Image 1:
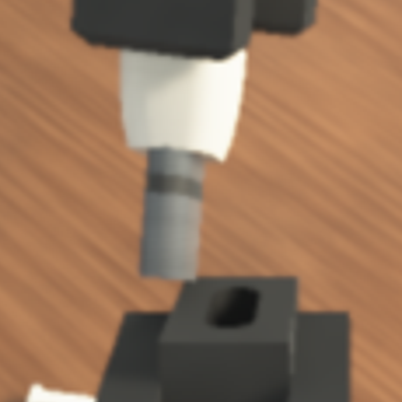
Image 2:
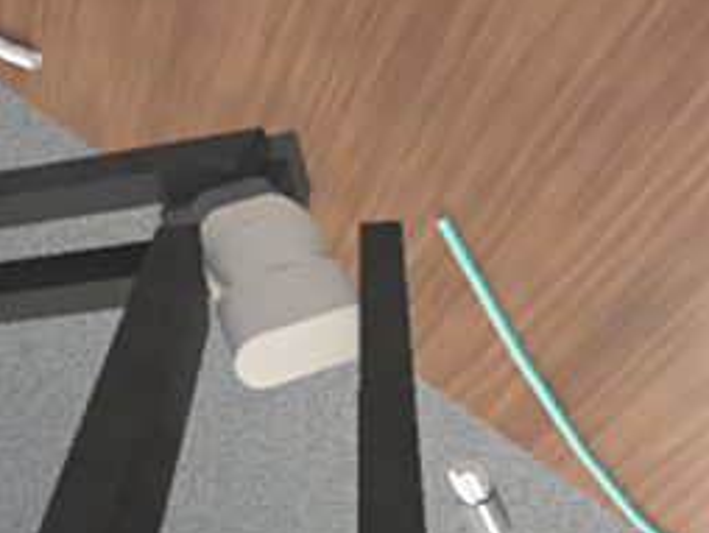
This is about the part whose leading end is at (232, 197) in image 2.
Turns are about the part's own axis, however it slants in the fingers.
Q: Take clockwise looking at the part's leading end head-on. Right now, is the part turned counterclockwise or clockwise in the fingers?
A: Clockwise
